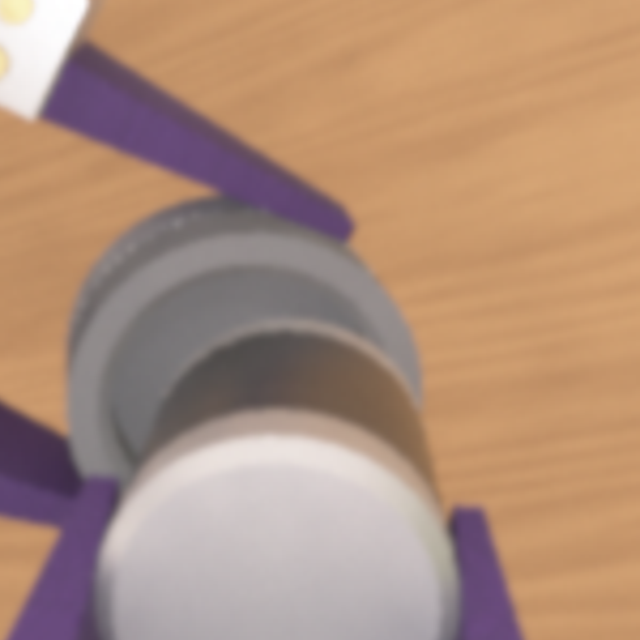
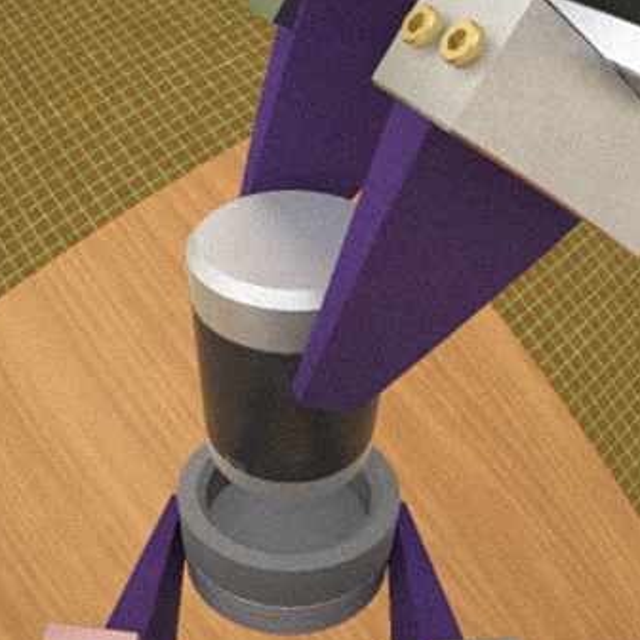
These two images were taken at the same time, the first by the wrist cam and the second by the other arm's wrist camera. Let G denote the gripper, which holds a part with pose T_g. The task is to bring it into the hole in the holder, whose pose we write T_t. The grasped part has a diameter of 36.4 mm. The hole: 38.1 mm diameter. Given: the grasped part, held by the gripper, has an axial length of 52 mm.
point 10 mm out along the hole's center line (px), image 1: (257,435)
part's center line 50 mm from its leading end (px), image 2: (294,242)
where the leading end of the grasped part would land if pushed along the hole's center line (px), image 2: (288,471)
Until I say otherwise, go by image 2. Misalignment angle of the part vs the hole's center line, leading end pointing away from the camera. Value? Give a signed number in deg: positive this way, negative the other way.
+12
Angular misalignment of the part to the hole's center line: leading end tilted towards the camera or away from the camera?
away
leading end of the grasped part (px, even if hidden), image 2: (289,437)
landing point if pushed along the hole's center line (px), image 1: (278,417)
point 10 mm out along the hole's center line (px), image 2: (290,450)
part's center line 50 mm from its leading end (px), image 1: (276,608)
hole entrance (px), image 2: (289,484)
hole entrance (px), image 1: (247,407)
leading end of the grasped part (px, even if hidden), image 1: (289,446)
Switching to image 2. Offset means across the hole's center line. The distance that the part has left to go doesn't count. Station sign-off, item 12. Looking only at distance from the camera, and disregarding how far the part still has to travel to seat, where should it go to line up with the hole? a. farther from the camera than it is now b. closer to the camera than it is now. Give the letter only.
b
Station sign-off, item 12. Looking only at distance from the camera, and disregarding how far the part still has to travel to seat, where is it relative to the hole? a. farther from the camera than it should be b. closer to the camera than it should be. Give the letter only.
a
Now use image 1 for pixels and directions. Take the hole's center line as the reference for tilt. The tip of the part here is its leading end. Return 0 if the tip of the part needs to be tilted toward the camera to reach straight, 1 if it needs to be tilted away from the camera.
0
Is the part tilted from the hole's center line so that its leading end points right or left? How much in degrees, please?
right, 8°
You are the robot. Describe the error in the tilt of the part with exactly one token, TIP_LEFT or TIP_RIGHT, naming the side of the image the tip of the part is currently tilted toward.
TIP_RIGHT
